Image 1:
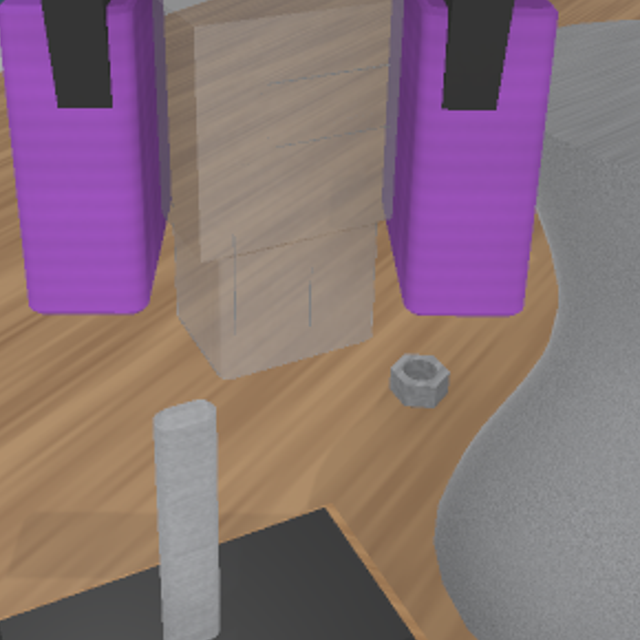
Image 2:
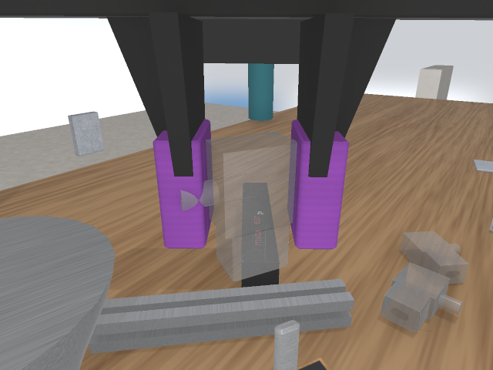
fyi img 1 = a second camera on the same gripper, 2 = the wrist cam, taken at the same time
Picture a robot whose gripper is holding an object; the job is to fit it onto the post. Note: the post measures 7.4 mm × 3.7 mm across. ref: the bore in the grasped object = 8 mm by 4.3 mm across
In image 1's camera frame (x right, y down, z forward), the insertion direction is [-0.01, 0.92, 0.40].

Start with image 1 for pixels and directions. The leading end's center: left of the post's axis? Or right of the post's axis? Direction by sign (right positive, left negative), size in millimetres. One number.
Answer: 9
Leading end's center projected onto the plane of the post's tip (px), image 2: (251, 307)
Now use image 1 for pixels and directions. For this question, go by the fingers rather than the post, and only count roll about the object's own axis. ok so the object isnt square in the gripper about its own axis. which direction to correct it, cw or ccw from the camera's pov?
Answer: cw
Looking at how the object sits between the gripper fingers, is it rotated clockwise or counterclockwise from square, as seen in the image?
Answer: Counterclockwise
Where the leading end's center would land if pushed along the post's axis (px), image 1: (271, 452)
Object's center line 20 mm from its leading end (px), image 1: (273, 145)
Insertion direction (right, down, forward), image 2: [0.00, 0.92, 0.38]
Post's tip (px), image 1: (184, 408)
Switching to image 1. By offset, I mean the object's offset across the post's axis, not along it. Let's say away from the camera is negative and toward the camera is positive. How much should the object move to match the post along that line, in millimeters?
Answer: -7 mm
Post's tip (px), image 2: (287, 324)
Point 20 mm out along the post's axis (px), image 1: (179, 255)
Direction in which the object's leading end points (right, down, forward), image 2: [0.00, 0.92, 0.39]
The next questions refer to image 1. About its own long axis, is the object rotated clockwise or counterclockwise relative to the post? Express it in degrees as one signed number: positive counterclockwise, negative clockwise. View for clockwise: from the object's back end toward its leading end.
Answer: 0
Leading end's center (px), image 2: (251, 261)
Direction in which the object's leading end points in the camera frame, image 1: [0.00, 0.92, 0.39]
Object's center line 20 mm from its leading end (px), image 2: (251, 195)
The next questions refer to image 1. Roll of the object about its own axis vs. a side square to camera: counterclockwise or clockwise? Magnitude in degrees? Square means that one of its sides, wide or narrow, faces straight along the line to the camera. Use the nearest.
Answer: 26° counterclockwise
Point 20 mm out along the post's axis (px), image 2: (290, 263)
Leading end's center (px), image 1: (273, 327)
